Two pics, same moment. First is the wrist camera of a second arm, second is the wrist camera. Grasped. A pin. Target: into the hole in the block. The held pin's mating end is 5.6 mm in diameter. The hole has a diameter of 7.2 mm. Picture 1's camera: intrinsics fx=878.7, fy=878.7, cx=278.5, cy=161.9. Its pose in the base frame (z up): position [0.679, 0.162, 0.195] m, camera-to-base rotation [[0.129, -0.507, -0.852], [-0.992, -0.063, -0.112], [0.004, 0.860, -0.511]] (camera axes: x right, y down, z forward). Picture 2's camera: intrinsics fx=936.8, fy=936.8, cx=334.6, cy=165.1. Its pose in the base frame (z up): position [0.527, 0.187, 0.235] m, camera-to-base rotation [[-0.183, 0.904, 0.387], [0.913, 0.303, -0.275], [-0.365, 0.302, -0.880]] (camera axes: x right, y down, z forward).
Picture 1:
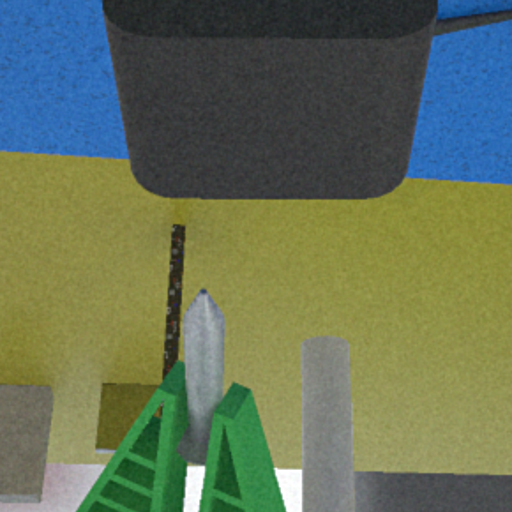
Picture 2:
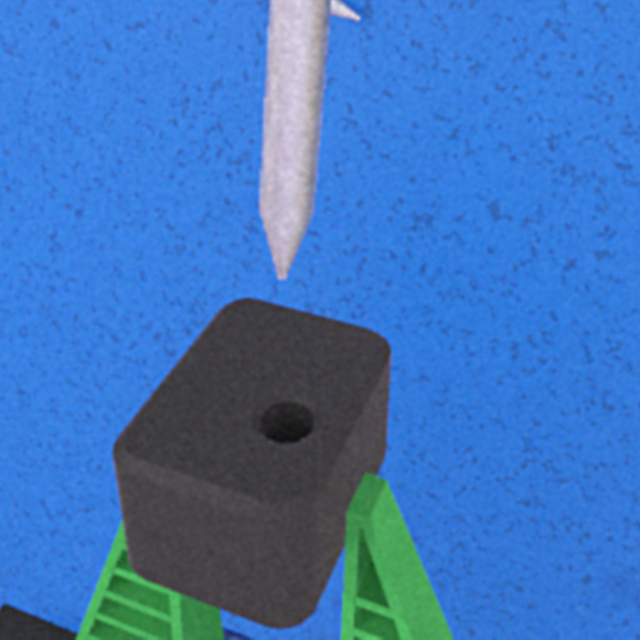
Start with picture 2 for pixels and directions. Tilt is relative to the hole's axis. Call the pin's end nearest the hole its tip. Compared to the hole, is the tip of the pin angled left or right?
Left.

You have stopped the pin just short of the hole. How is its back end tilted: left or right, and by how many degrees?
Right, 4°

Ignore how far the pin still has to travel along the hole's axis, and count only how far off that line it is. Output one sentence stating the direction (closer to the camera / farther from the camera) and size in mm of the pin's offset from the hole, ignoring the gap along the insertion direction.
The pin is 6.8 mm closer to the camera.

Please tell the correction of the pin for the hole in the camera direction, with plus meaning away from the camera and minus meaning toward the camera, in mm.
+6.8 mm

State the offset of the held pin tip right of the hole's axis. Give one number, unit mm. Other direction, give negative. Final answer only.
-0.2

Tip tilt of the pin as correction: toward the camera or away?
As correction, the tip should be tilted 3° away from the camera.
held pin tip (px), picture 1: [203, 291]
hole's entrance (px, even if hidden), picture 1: [218, 100]
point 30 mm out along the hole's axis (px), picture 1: [228, 262]
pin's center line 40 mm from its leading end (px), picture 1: [205, 410]
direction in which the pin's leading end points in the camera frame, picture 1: [0.06, -0.60, -0.80]
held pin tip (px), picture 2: [282, 277]
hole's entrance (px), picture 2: [286, 417]
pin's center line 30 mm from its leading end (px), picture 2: [300, 3]
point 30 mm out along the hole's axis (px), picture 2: [282, 218]
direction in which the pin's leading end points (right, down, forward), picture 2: [-0.08, 0.89, 0.46]
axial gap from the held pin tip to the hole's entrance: 27.1 mm
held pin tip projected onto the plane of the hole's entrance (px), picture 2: [286, 459]
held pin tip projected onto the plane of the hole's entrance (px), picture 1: [188, 144]

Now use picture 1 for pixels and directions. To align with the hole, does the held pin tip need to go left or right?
right
